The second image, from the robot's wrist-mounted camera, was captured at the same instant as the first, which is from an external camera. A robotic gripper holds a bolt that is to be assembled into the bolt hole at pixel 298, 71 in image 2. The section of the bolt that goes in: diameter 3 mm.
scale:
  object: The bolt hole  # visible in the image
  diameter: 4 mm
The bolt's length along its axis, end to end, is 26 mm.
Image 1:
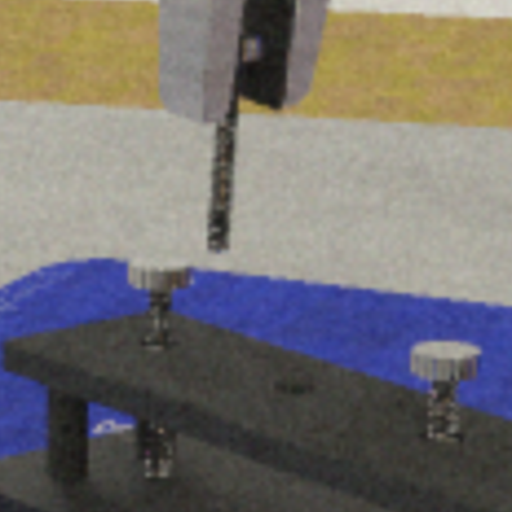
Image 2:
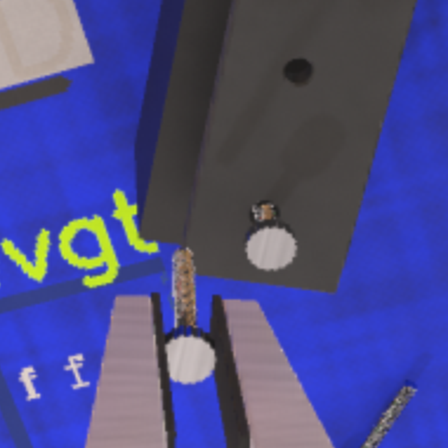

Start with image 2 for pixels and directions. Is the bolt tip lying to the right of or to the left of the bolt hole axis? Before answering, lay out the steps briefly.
Tip at (182, 256), bolt hole at (298, 71)
Gap along the axis ≈ 8.6 mm
Pushed straight in, it lands at (180, 225)
Its miss has a component of 143.8 px to the left
Scale that way ≈ 6.99 px/mm
Offset = 143.8 / 6.99 = 20.6 mm
So: left

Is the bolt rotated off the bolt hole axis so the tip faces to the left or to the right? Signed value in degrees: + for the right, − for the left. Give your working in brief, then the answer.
Tip at (182, 256)
20 mm back along its center line: (186, 333)
If it were straight, that would be at (190, 339)
The difference has a component of 2.8 px to the left
At about 7.71 px/mm, that's 2.8 / 7.71 = 0.4 mm
Its back end leans asin(0.4 / 20) = 1° that way, so its tip points to the right
So: 1

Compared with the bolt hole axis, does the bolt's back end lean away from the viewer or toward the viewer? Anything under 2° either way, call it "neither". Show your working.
If it were straight, the bolt would be seen about 33° from end-on
It's seen about 30° from end-on
Its back end leans 33 - 30 = 3° toward the viewer, so its tip points away from the viewer
So: toward

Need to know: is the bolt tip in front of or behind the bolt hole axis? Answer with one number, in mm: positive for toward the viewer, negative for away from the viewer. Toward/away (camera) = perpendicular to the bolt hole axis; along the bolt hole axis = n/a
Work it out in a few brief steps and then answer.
Image 2: tip at (182, 256), bolt hole at (298, 71)
Image 1: tip at (217, 250), bolt hole at (294, 387)
Let g be the gap along the axis, d the offset away from image 2's camera, and s the offset to the right in image 2
s ≈ -20.6 mm
In image 2 it looks 20.7 mm out along the axis: 0.44 g + 0.89 d + 0.1 s = 20.7
In image 1 it looks 16.1 mm out along the axis: 0.96 g + 0.13 d - 0.25 s = 16.1
Solving: g = 8.5 mm, d = 21.4 mm
So: -21.4
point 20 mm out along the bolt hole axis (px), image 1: (299, 212)
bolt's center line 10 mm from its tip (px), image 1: (223, 167)
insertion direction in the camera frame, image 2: [0.02, -0.44, 0.90]
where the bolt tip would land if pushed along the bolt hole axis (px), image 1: (215, 319)

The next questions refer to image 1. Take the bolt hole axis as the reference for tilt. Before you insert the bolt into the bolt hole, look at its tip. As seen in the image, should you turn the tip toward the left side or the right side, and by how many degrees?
The right side, 3 degrees
